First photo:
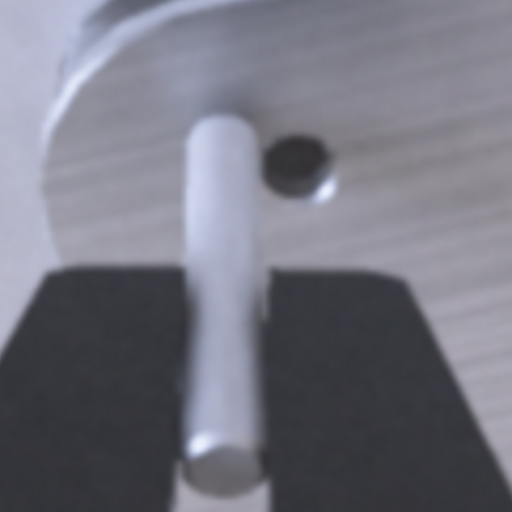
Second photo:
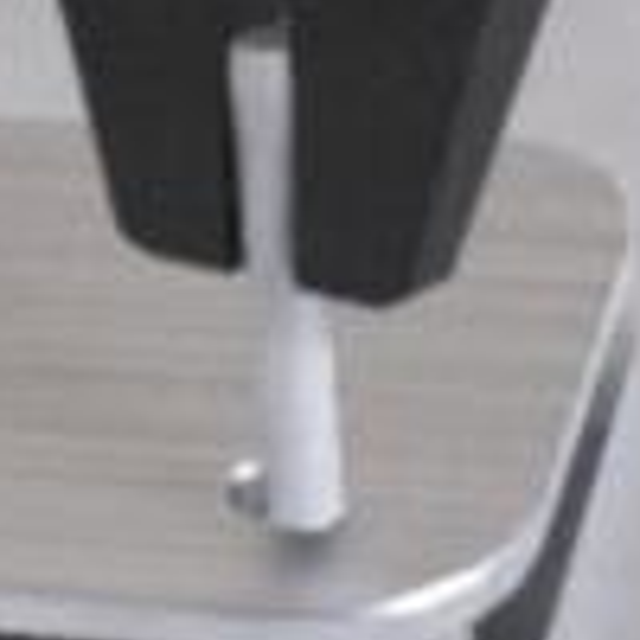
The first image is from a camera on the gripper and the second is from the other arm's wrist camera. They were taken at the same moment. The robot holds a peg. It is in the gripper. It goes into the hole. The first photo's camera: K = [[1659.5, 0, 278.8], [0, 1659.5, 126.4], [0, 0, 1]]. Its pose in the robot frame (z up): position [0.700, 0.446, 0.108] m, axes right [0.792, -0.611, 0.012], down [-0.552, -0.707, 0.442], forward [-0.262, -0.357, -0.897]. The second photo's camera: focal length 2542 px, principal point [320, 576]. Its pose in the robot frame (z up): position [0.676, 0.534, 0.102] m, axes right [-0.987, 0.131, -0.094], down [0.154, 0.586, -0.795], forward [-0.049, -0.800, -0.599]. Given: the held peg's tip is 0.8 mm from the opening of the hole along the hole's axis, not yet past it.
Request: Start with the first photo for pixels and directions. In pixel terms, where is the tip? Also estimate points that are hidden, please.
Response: [223, 141]

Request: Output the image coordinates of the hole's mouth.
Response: [295, 171]

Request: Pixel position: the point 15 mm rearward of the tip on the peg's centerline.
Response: [224, 285]

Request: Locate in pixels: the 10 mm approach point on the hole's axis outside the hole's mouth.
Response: [299, 250]

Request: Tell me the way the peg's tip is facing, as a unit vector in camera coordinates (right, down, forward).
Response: [-0.03, -0.53, 0.85]

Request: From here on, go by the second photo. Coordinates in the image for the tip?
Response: [305, 516]

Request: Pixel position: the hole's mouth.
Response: [263, 487]

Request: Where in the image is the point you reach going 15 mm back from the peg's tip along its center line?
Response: [287, 288]

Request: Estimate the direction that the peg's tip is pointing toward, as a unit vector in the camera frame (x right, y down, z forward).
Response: [0.06, 0.85, 0.52]

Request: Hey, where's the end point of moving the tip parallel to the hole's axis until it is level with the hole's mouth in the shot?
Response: [306, 528]

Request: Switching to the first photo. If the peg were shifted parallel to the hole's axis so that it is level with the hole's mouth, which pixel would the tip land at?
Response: [224, 135]

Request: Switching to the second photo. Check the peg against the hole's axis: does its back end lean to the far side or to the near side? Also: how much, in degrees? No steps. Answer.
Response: 5° to the far side

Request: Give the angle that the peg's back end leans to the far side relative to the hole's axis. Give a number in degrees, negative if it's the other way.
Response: 5

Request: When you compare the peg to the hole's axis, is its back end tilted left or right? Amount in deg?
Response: 2° right

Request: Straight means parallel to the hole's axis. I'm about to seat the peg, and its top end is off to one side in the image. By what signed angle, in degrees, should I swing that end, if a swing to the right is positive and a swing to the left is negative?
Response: -2°

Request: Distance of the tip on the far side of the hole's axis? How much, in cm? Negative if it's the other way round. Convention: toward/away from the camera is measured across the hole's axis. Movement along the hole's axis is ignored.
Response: -0.5
